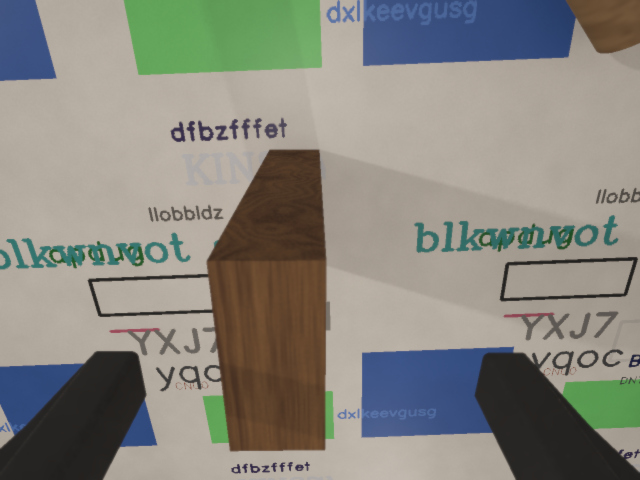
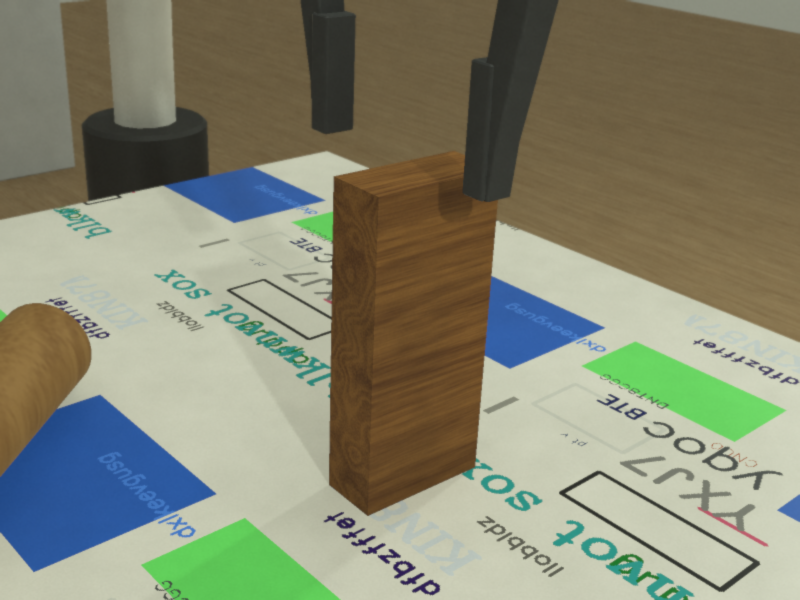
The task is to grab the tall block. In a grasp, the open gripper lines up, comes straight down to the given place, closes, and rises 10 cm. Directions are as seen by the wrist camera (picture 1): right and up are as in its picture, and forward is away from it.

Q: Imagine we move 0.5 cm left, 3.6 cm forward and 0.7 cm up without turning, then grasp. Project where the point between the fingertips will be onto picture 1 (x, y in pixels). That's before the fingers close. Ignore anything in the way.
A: (299, 315)

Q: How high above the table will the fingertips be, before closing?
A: 9.1 cm

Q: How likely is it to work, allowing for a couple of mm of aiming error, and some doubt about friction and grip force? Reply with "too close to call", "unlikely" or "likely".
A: likely

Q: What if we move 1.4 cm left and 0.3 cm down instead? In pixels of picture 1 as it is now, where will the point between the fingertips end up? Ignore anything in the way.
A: (247, 390)

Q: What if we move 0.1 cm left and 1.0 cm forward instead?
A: (307, 361)

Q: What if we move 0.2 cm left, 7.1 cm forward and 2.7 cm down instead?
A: (309, 381)
